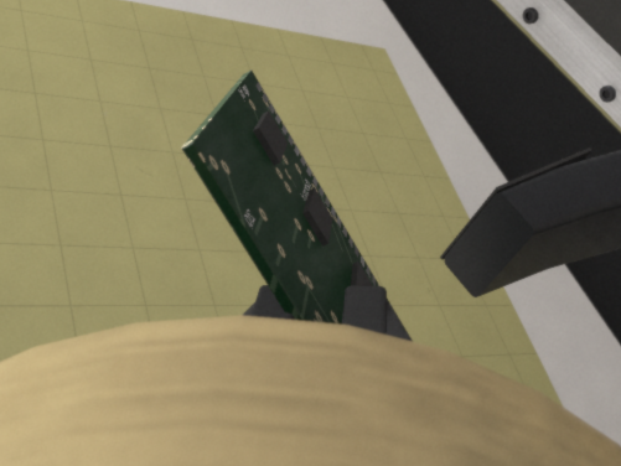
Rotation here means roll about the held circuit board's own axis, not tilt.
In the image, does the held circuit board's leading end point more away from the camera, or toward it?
away

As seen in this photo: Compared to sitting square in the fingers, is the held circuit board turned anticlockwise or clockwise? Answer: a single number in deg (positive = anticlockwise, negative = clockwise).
29.6
